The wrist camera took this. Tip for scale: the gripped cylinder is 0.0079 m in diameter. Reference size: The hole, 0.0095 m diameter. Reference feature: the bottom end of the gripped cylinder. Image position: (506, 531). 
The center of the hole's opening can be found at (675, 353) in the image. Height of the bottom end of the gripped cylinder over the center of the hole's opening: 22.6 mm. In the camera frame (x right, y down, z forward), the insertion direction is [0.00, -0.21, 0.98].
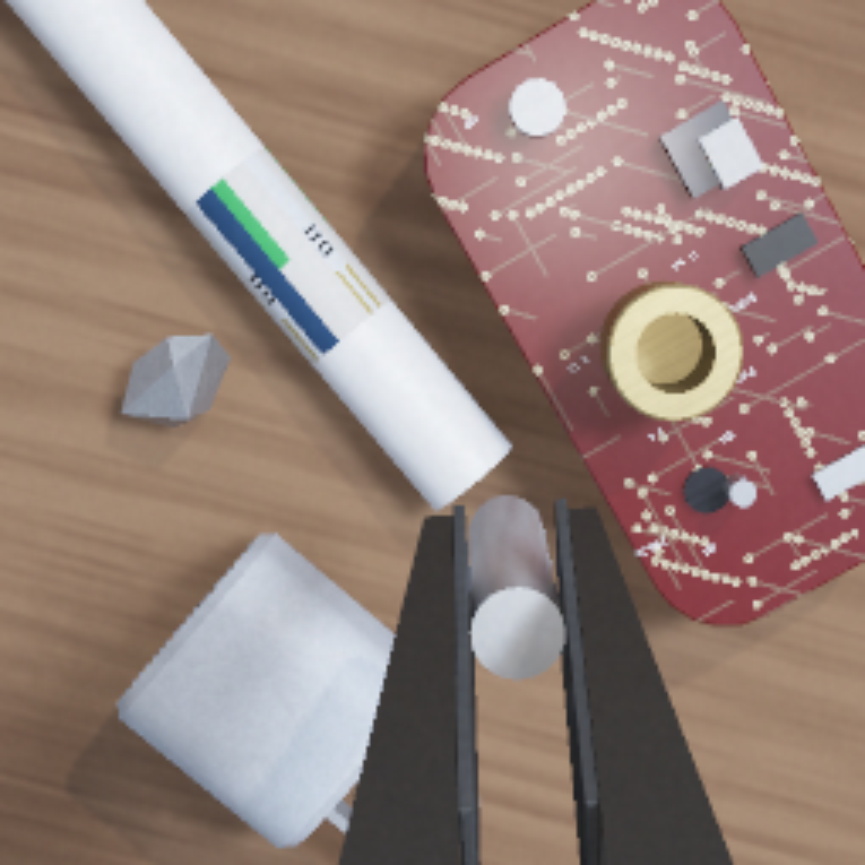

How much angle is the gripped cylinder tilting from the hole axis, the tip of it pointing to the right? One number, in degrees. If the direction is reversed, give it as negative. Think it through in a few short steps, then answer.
Tip at (506, 531)
30 mm back along its center line: (513, 588)
If it were straight, that would be at (509, 580)
The difference has a component of 3.2 px to the right
At about 10.77 px/mm, that's 3.2 / 10.77 = 0.3 mm
Its back end leans asin(0.3 / 30) = 1° that way, so its tip points to the left
Answer: -1

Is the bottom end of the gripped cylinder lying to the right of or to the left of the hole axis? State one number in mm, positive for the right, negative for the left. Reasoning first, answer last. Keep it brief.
Tip at (506, 531), hole at (675, 353)
Gap along the axis ≈ 22.6 mm
Pushed straight in, it lands at (504, 503)
Its miss has a component of 169.4 px to the left
Scale that way ≈ 8.43 px/mm
Offset = 169.4 / 8.43 = 20.1 mm
Answer: -20.1

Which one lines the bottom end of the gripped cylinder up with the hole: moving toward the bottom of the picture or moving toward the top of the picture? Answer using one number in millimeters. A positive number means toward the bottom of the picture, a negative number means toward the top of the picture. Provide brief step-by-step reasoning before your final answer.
Tip at (506, 531), hole at (675, 353)
Gap along the axis ≈ 22.6 mm
Pushed straight in, it lands at (504, 503)
Its miss has a component of 149.7 px toward the bottom of the picture
Scale that way ≈ 8.45 px/mm
Offset = 149.7 / 8.45 = 17.7 mm
Answer: -17.7
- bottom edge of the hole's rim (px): (674, 393)
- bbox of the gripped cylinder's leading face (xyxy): [470, 495, 543, 567]
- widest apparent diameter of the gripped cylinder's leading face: 73 px
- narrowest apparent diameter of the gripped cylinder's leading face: 72 px
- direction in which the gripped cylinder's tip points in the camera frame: [-0.01, -0.23, 0.97]
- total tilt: 2 deg
